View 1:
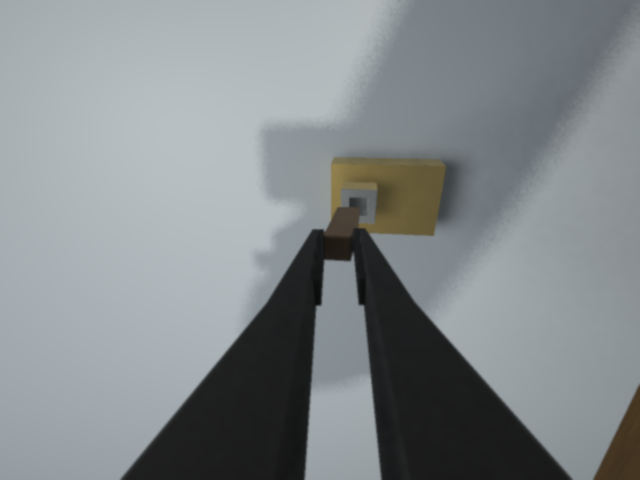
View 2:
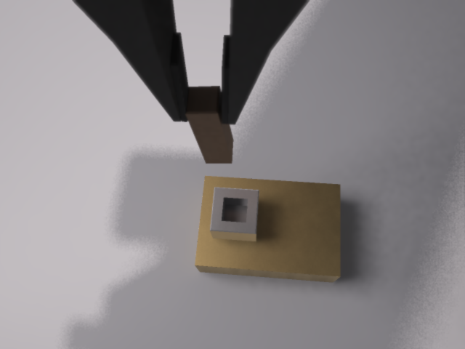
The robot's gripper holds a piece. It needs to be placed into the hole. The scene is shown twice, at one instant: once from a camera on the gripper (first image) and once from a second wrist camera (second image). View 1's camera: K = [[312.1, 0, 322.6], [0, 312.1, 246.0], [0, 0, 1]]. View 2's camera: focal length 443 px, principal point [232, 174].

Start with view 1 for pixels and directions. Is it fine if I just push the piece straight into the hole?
No. Swing the piece's back end 5 deg right and 2 deg to the far side, pivoting on its leading end. Turn it 2 deg clockwise, as seen from its back end. Shift the piece 4.9 mm right and 10.0 mm to the far side. Then slide it straight in.
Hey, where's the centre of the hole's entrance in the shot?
[358, 206]
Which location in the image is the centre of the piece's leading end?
[348, 217]
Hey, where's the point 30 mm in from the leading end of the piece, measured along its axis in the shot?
[339, 241]
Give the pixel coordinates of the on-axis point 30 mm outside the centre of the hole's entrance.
[357, 225]
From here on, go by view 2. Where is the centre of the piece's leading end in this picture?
[219, 152]
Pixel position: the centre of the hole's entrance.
[234, 209]
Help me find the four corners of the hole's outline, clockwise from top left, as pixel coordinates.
[223, 197], [247, 198], [246, 222], [221, 220]
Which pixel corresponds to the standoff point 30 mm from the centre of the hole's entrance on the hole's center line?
[231, 189]
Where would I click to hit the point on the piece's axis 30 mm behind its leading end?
[206, 111]
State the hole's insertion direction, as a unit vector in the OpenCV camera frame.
[0.05, 0.36, 0.93]
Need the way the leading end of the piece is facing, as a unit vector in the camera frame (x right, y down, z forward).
[0.12, 0.40, 0.91]
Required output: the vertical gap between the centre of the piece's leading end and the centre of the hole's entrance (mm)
44.2 mm
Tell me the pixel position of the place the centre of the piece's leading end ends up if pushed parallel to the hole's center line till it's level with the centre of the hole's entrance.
[226, 189]
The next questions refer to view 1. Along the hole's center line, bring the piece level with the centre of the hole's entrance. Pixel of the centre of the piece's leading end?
[351, 190]
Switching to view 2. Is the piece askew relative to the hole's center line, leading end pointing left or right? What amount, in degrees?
Right, 4 deg
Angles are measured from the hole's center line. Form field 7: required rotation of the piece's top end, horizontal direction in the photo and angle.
Right, 4°
